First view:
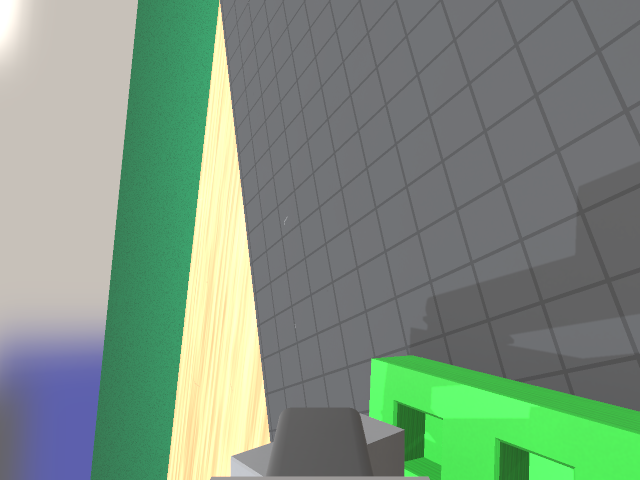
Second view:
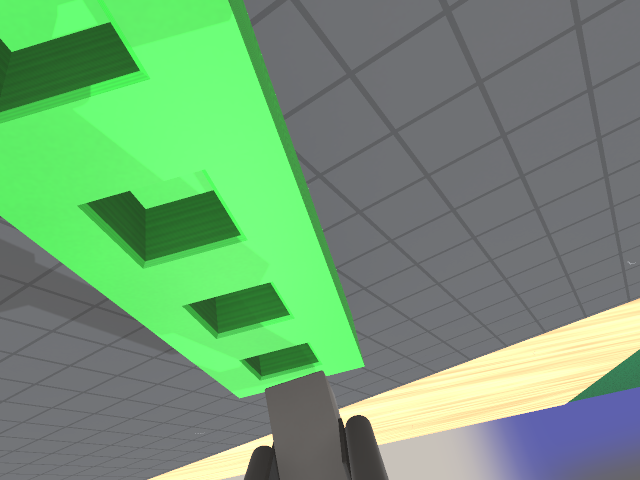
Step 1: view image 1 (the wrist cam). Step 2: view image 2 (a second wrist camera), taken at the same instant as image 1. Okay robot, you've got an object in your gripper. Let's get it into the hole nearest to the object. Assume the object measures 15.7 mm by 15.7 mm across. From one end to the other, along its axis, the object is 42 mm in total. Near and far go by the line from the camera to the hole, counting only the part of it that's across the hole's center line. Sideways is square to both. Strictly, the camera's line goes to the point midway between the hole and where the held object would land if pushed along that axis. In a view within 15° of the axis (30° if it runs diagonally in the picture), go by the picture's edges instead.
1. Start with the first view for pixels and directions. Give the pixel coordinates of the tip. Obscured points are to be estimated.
(382, 450)
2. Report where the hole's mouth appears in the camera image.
(415, 443)
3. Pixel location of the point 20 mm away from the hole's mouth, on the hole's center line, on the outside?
(355, 456)
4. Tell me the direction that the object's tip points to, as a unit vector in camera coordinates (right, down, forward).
[0.75, 0.00, 0.66]
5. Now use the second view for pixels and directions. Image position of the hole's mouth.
(283, 362)
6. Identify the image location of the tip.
(300, 390)
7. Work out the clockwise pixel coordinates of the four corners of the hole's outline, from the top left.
(242, 360), (306, 343), (319, 364), (261, 379)
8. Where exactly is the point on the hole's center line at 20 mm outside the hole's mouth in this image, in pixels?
(295, 441)
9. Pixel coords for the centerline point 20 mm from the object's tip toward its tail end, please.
(317, 467)
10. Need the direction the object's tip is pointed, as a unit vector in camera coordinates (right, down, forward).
[-0.23, -0.72, 0.66]
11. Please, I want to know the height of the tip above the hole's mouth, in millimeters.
7 mm
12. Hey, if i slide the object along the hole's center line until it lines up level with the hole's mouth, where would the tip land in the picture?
(296, 366)
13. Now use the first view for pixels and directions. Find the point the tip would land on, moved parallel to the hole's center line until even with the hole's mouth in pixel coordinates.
(401, 446)
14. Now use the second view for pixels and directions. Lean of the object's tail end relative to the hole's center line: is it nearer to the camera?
yes
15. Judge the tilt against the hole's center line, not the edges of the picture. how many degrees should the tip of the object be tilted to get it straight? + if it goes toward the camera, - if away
+8°
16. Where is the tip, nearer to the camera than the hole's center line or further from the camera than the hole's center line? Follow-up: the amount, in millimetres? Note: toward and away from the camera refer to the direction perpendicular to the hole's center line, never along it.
further, 5 mm
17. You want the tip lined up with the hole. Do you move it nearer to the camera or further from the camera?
nearer
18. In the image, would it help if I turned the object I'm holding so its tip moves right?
Yes
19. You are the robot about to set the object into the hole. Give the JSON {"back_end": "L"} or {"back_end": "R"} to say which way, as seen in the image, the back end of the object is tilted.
{"back_end": "R"}
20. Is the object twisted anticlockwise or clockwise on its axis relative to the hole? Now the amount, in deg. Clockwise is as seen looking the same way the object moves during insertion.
clockwise, 1°
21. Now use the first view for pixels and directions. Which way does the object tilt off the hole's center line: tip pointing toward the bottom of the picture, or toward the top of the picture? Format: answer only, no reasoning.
up
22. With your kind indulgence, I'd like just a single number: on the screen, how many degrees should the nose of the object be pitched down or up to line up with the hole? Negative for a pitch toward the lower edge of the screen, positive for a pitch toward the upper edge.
-7°
